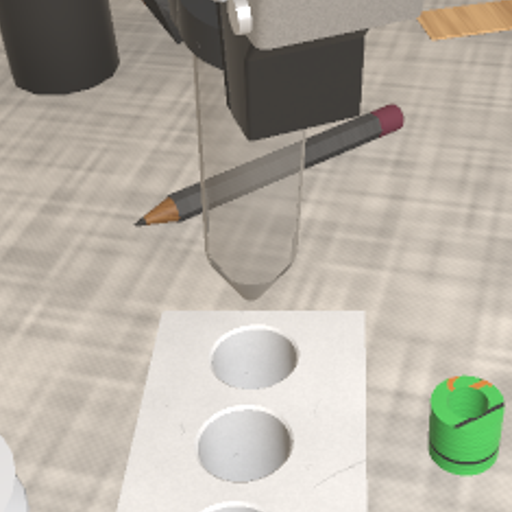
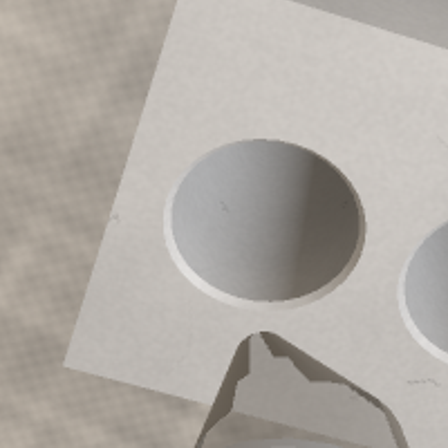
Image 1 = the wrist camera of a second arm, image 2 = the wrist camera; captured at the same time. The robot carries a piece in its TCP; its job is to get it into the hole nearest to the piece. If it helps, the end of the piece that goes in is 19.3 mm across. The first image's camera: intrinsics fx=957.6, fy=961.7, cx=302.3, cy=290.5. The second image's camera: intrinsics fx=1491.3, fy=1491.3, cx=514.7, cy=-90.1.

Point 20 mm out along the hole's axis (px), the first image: (247, 292)
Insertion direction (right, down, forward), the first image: [0.04, 0.76, 0.65]
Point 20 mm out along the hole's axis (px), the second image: (240, 344)
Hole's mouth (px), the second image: (264, 227)
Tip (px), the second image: (260, 353)
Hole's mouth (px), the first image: (253, 356)
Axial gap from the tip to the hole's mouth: 22.0 mm
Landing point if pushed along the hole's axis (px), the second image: (285, 222)
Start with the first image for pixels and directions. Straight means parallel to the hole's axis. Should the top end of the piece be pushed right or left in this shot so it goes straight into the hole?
Left.
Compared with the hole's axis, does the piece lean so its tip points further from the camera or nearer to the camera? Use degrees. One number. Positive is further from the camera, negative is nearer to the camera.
+16
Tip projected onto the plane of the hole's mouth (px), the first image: (258, 361)
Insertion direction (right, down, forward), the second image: [-0.04, -0.37, 0.93]
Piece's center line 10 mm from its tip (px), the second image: (279, 421)
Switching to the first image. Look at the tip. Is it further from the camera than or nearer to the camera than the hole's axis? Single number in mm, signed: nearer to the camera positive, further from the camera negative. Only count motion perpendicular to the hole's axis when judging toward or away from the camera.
+2.1
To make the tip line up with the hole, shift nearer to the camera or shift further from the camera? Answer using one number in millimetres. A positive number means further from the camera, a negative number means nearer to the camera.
+2.1
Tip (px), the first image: (251, 291)
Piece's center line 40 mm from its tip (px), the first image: (251, 175)
